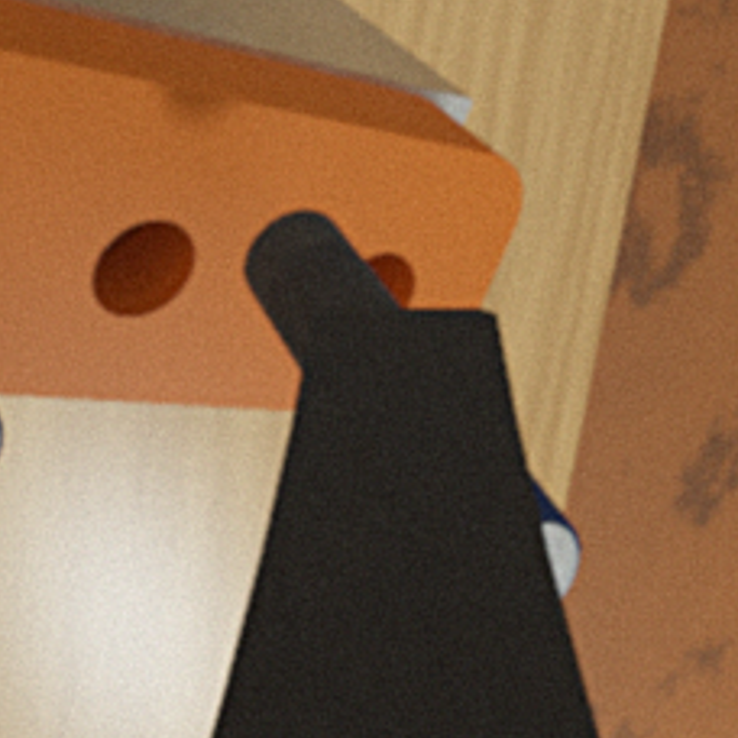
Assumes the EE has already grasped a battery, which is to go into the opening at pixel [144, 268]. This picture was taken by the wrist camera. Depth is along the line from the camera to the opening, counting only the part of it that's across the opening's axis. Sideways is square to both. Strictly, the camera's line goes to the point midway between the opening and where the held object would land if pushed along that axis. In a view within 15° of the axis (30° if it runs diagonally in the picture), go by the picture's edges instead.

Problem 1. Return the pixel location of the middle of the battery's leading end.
[292, 255]
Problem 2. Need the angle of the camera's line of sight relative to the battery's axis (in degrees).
39
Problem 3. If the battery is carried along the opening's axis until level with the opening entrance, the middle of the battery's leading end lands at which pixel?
[250, 207]
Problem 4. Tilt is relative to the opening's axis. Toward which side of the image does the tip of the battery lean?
Right
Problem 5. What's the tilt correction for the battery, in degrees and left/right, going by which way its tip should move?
4° left
